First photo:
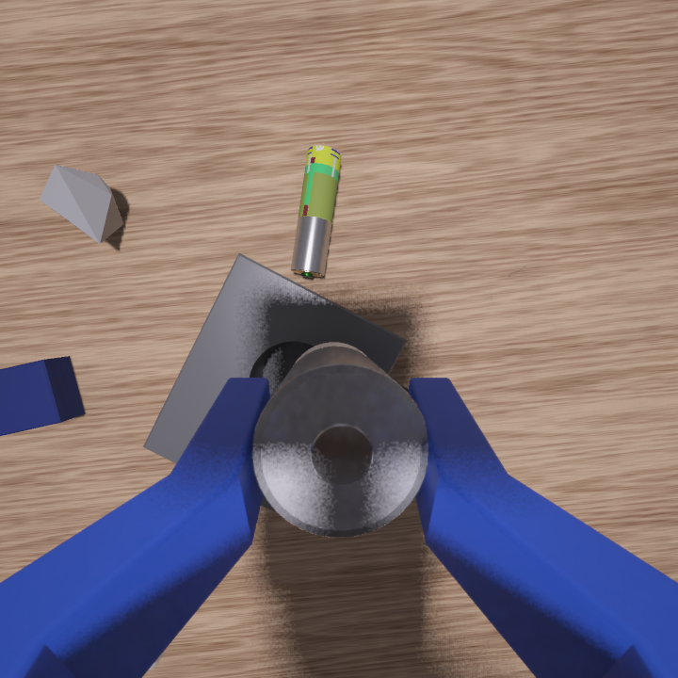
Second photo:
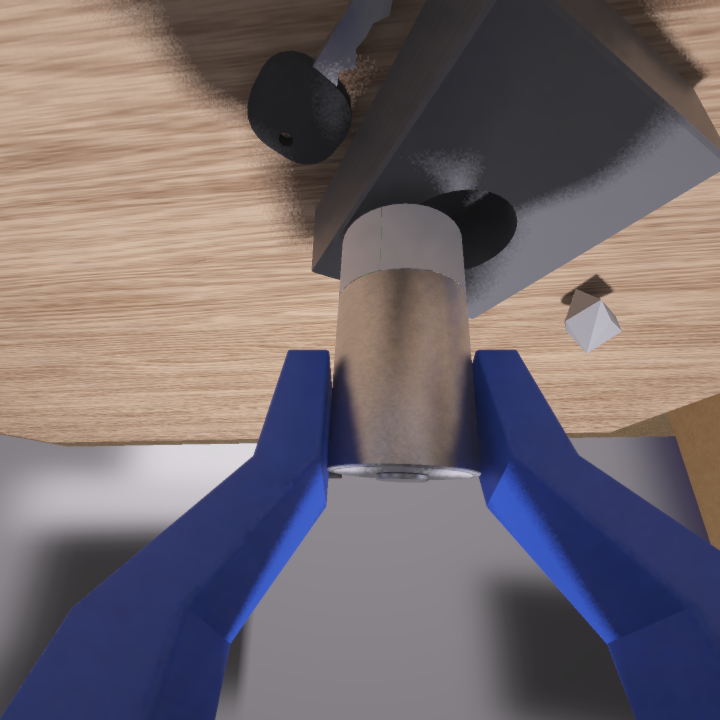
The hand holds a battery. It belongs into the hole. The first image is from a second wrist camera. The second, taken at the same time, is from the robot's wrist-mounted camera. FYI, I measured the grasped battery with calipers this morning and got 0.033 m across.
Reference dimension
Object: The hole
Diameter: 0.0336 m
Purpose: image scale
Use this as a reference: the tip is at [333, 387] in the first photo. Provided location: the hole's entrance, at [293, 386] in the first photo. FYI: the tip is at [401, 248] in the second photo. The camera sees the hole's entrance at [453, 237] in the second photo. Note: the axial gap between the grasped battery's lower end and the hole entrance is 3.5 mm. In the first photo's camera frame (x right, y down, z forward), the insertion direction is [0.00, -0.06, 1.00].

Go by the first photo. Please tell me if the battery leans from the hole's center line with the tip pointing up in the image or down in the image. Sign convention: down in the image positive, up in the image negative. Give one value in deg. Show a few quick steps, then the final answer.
Tip at [333, 387]
50 mm back along its center line: [339, 433]
If it were straight, that would be at [329, 433]
The difference has a component of 0.1 px up in the image
At about 4.54 px/mm, that's 0.1 / 4.54 = 0.0 mm
Its tail end leans asin(0.0 / 50) = 0° that way
So: 0

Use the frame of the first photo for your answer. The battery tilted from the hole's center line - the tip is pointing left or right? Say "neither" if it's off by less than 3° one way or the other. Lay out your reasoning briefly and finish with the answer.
Tip at [333, 387]
50 mm back along its center line: [339, 433]
If it were straight, that would be at [329, 433]
The difference has a component of 9.4 px right
At about 4.62 px/mm, that's 9.4 / 4.62 = 2.0 mm
Its tail end leans asin(2.0 / 50) = 2° that way, so its tip points left
So: neither
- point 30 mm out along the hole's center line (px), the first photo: [279, 406]
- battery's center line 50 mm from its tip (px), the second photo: [401, 424]
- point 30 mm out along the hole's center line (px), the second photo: [465, 332]
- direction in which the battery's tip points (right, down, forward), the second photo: [0.04, -0.93, 0.38]
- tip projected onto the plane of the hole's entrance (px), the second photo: [400, 238]
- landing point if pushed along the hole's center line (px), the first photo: [333, 385]
